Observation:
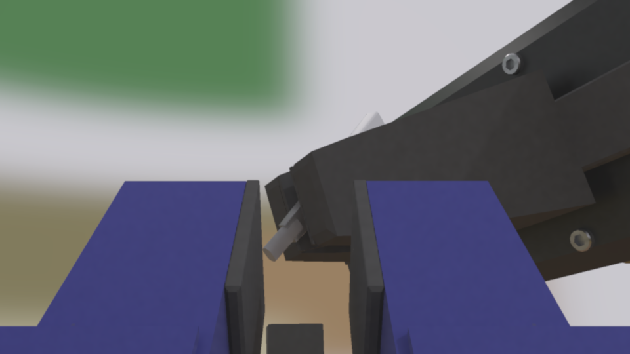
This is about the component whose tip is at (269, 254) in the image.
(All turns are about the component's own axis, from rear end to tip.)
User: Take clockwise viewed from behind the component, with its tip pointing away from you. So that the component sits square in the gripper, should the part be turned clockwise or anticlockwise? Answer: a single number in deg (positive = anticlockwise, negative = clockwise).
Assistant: -19

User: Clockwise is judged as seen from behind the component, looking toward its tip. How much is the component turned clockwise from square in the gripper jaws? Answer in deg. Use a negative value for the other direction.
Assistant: -19
